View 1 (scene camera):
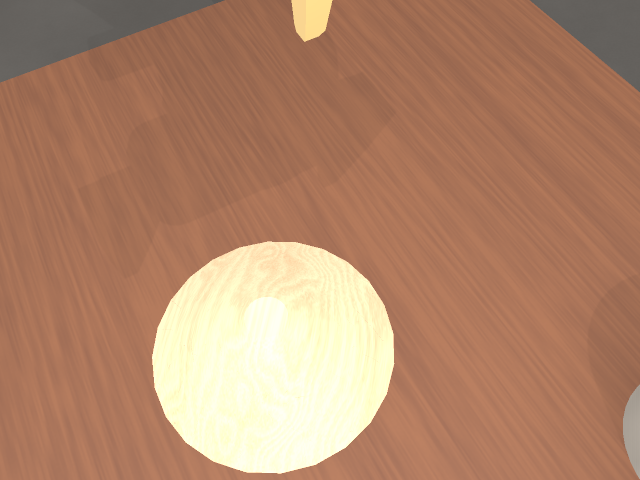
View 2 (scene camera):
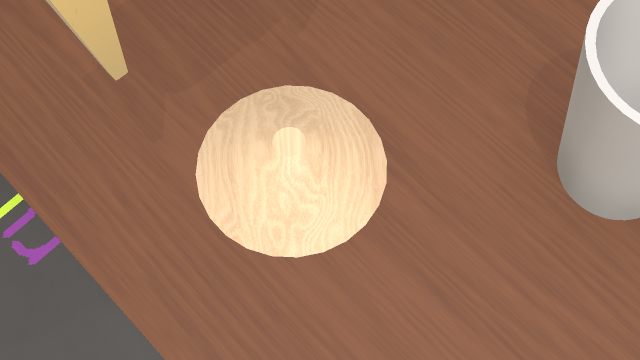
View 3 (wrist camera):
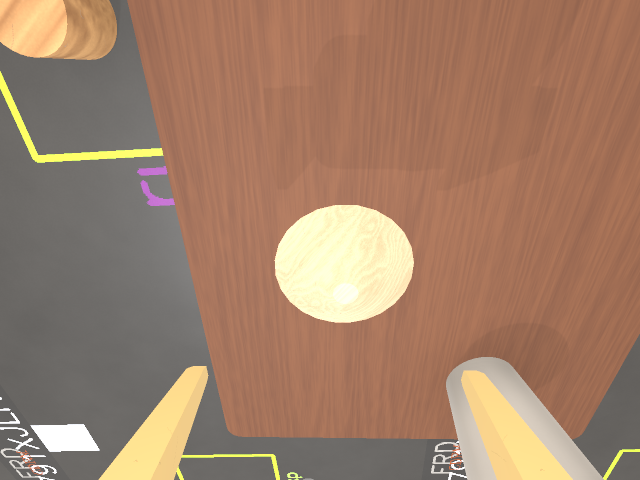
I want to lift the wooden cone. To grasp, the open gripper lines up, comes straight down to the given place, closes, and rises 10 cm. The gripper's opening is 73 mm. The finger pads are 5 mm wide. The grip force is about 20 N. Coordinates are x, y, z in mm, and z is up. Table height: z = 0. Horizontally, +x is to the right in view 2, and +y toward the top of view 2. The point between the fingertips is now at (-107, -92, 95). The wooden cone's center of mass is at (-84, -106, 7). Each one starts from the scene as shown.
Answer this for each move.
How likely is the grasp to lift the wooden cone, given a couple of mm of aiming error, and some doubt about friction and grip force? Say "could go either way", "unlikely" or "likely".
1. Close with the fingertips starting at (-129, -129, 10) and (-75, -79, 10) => unlikely
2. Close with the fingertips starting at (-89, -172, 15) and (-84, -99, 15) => unlikely
